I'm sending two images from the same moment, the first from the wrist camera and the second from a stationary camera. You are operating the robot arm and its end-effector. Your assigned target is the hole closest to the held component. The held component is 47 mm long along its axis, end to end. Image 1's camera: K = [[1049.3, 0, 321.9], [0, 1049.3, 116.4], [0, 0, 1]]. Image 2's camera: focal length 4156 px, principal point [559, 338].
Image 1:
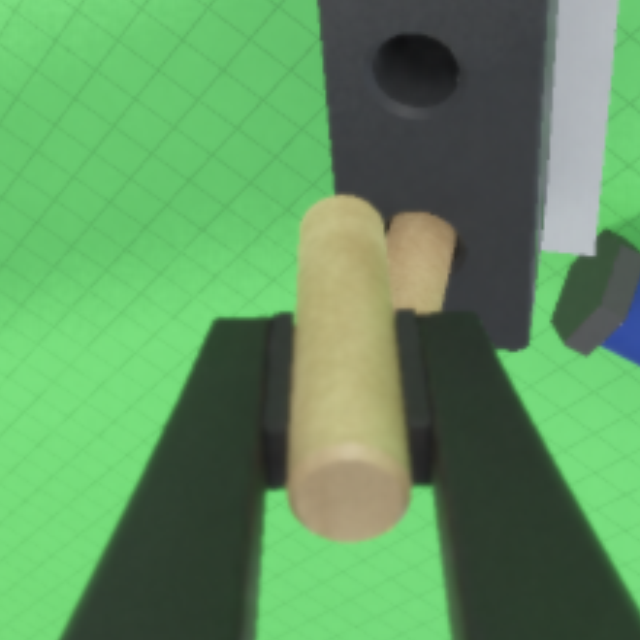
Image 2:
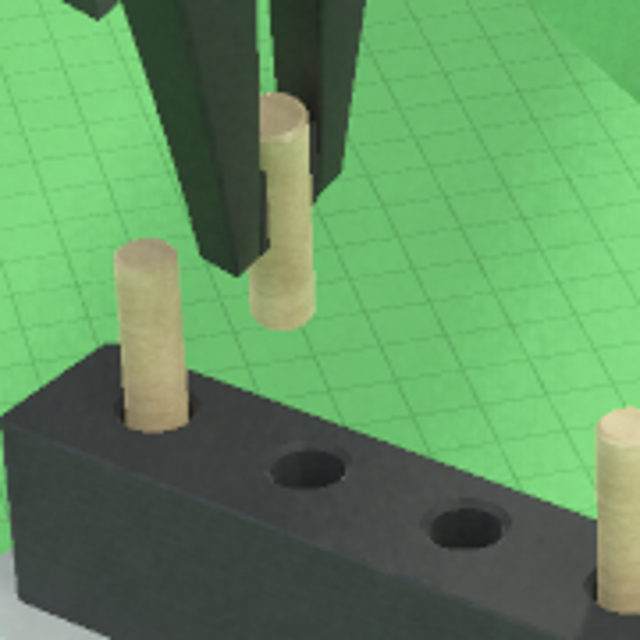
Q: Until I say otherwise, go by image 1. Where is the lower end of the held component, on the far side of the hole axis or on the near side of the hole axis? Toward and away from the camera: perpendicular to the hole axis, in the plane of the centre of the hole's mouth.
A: Far side
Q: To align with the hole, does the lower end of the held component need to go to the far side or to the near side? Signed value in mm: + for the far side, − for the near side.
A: -8.5
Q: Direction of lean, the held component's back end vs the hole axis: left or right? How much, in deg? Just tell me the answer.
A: Right, 10.2°
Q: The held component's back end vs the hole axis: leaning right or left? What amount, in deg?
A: Right, 10.2°
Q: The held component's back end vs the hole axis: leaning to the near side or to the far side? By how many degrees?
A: Near side, 16.1°
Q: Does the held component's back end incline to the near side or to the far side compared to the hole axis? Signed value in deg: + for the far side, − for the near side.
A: -16.1
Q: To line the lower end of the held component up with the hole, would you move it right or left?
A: Right
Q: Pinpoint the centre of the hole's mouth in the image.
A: [414, 75]
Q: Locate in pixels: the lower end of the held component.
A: [341, 230]
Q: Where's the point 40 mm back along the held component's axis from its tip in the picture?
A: [348, 448]
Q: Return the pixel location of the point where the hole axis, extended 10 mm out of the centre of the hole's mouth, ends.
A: [400, 116]
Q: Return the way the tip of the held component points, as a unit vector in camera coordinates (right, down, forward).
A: [0.00, -0.38, 0.92]
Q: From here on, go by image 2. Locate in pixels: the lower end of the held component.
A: [282, 308]
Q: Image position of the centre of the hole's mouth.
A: [307, 464]
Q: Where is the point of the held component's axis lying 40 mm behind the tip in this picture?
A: [274, 143]
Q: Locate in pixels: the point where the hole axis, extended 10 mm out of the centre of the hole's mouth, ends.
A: [305, 413]
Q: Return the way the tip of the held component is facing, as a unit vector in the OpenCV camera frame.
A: [-0.02, 0.63, 0.77]
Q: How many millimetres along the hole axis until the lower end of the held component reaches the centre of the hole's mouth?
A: 24.7 mm
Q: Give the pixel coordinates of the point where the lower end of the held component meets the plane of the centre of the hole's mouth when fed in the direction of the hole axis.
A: [289, 437]
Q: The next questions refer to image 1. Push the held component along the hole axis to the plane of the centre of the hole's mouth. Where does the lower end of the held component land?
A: [381, 117]
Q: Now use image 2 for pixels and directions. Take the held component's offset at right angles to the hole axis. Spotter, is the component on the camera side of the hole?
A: No
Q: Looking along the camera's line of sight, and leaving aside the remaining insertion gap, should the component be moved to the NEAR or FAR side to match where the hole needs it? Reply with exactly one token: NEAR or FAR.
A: NEAR
